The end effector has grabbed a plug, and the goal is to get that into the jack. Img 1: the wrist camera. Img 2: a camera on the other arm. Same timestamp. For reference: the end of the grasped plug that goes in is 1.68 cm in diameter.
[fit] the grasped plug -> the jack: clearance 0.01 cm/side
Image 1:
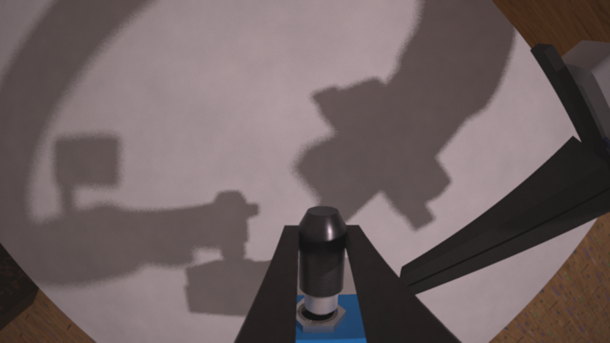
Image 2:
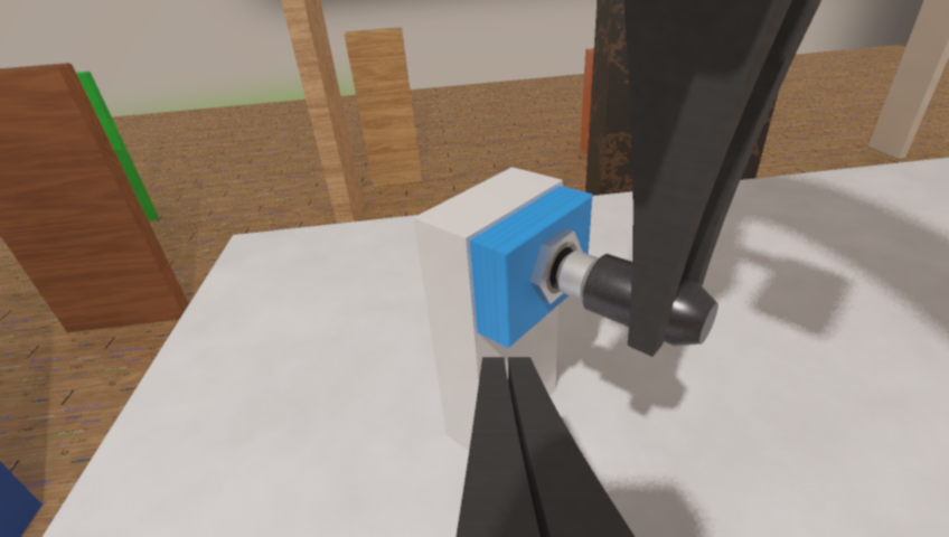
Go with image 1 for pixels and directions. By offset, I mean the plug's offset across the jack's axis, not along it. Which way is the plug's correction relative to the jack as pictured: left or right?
Left
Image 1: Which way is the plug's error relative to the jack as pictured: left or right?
Right
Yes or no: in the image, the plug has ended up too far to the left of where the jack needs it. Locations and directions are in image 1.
No
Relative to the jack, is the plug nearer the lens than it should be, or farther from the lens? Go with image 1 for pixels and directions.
Nearer
